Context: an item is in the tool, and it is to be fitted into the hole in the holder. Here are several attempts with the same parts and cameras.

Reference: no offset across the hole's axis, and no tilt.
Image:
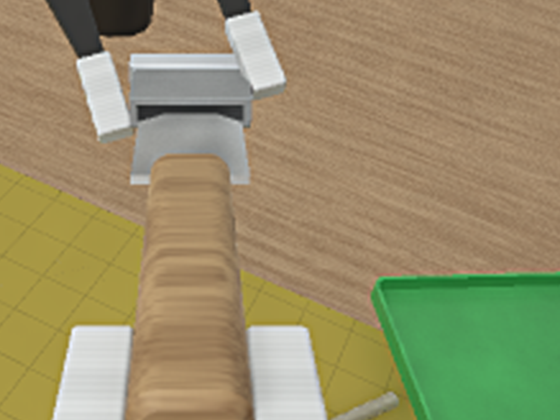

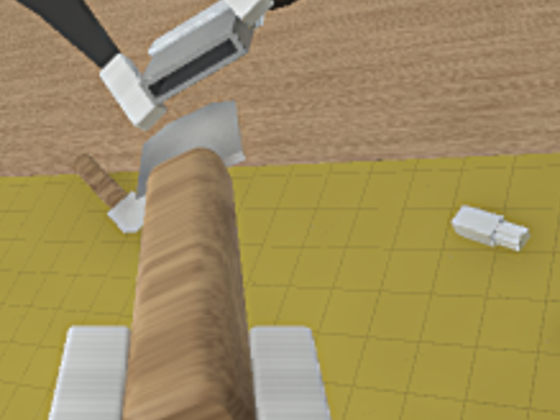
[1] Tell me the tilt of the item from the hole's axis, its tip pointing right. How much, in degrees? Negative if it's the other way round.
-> -7

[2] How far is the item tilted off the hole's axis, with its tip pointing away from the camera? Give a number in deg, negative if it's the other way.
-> +7

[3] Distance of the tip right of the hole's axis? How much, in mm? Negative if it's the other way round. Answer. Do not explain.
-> +4

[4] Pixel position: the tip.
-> (190, 115)

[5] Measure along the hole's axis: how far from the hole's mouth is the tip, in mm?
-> 21 mm

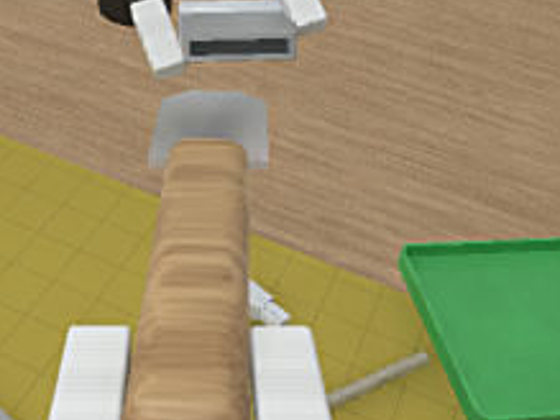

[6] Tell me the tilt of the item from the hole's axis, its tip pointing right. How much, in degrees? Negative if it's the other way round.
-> +4

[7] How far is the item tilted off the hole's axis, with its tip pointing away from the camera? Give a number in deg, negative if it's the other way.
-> -4

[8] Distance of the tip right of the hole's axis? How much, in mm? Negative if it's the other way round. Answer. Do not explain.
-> -9

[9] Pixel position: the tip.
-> (214, 92)

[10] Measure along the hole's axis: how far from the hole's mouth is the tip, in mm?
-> Unclear from this far: roughly 7 to 33 mm. A closer look would settle it.

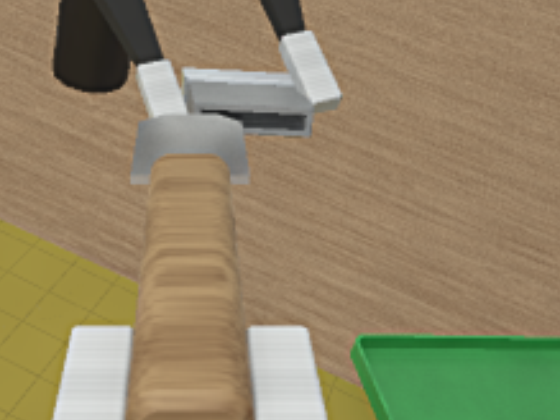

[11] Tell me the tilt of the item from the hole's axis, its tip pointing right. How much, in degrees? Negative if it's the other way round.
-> +5

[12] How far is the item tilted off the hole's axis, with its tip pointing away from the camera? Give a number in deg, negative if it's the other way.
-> -4

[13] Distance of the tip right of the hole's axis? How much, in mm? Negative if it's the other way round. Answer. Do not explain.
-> -16

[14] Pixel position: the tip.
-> (190, 115)

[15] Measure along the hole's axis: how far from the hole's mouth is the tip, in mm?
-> 3 mm
